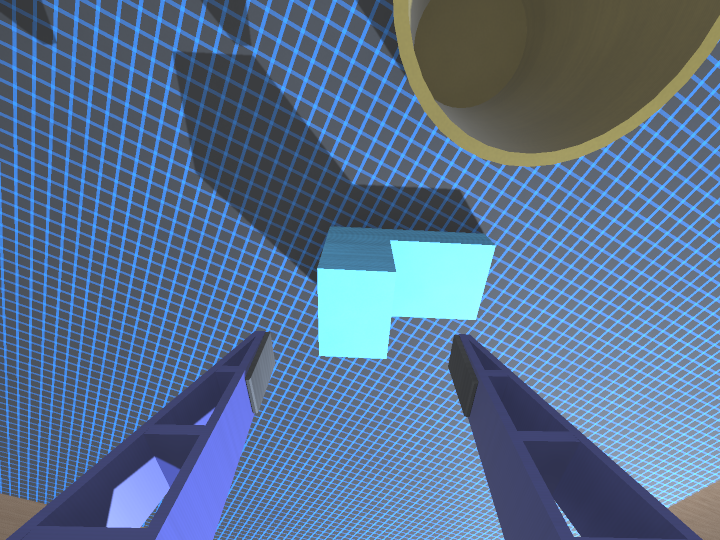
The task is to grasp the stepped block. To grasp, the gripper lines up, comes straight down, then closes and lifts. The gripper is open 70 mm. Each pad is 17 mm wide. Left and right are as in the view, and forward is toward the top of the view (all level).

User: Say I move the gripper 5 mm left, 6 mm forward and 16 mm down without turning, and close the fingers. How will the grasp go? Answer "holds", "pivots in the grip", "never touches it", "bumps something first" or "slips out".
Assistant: never touches it

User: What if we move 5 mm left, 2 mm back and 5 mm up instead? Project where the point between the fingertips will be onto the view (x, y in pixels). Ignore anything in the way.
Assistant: (348, 362)

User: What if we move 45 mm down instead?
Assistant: (362, 289)

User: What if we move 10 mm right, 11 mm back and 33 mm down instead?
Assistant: (382, 321)

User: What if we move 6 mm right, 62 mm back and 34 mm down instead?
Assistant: (371, 391)
